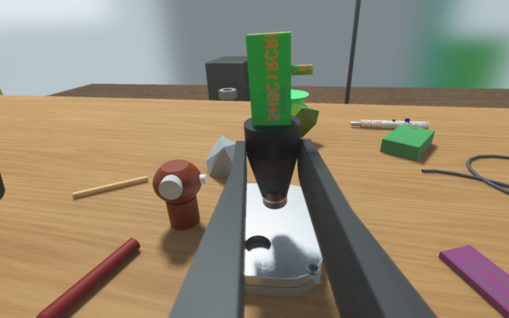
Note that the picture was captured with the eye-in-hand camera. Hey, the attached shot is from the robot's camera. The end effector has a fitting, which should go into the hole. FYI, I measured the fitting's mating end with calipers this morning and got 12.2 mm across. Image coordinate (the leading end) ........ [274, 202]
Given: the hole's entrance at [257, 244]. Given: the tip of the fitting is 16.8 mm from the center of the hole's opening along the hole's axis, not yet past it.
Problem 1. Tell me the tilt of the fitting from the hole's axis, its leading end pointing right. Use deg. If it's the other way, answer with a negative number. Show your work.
Leading end at [274, 202]
50 mm back along its center line: [271, 103]
If it were straight, that would be at [274, 103]
The difference has a component of 3.2 px left
At about 2.42 px/mm, that's 3.2 / 2.42 = 1.3 mm
Its top leans asin(1.3 / 50) = 1° that way, so its leading end points right
So: 1
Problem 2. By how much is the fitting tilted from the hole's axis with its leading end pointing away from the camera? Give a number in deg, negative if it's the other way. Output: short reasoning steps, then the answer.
Leading end at [274, 202]
50 mm back along its center line: [271, 103]
If it were straight, that would be at [274, 103]
The difference has a component of 0.2 px toward the camera
At about 0.64 px/mm, that's 0.2 / 0.64 = 0.3 mm
Its top leans asin(0.3 / 50) = 0° that way
So: 0
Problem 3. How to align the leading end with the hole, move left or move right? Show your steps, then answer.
Leading end at [274, 202], hole at [257, 244]
Gap along the axis ≈ 16.8 mm
Pushed straight in, it lands at [275, 228]
Its miss has a component of 17.6 px right
Scale that way ≈ 1.97 px/mm
Offset = 17.6 / 1.97 = 8.9 mm
So: Left
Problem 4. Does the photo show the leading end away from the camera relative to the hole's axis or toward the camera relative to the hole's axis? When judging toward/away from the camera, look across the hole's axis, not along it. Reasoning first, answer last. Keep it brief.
Leading end at [274, 202], hole at [257, 244]
Gap along the axis ≈ 16.8 mm
Pushed straight in, it lands at [275, 228]
Its miss has a component of 15.5 px away from the camera
Scale that way ≈ 1.38 px/mm
Offset = 15.5 / 1.38 = 11.2 mm
So: Away
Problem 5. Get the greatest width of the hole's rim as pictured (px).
26 px
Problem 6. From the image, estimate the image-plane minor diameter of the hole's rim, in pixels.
19 px
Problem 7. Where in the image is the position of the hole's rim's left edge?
[244, 244]
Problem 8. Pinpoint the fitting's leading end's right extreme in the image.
[286, 201]
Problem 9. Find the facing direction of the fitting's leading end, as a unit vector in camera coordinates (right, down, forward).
[0.06, 0.89, 0.45]
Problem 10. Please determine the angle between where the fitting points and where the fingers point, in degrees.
90 degrees
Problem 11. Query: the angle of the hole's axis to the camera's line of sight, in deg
46 degrees
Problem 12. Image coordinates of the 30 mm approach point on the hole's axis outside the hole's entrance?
[255, 192]
